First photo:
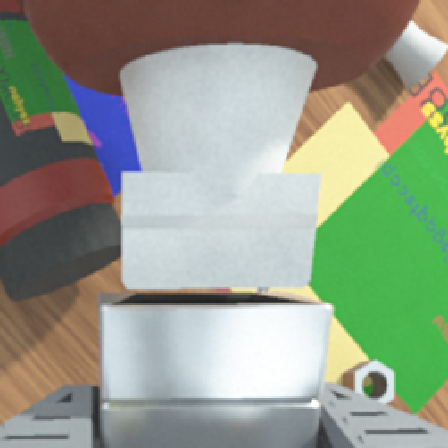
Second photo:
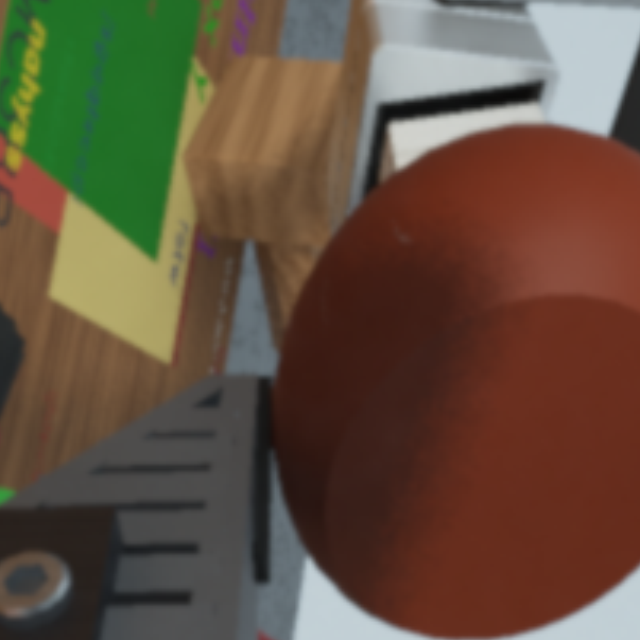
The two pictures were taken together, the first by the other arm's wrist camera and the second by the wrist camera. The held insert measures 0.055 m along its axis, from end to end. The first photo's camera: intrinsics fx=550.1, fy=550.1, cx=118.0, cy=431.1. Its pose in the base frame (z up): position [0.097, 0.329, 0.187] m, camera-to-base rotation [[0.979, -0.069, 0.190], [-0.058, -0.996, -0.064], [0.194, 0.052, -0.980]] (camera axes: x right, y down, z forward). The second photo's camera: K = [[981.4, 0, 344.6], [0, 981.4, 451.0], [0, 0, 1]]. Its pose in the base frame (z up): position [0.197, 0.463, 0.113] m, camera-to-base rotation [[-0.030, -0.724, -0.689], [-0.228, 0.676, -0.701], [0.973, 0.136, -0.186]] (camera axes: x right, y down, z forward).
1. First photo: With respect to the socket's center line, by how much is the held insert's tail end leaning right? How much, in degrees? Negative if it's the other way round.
-0.1
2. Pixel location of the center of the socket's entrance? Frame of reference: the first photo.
[204, 298]
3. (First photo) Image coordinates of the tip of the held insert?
[205, 284]
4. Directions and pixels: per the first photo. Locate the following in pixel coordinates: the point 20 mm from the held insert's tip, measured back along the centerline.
[211, 154]
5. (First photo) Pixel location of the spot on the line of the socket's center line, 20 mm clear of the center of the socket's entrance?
[210, 169]
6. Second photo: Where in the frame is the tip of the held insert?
[441, 198]
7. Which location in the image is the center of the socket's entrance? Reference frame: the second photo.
[439, 190]
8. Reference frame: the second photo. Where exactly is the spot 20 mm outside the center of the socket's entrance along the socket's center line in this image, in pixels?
[459, 273]
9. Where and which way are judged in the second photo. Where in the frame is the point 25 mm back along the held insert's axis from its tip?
[466, 308]
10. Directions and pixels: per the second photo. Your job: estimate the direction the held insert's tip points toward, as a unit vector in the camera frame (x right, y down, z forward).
[-0.04, -0.69, 0.73]
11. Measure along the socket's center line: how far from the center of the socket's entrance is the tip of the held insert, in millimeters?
2.2 mm
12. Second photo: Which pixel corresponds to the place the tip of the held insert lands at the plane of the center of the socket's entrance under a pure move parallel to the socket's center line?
[439, 189]
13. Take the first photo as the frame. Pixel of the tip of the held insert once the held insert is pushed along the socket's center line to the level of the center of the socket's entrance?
[205, 298]
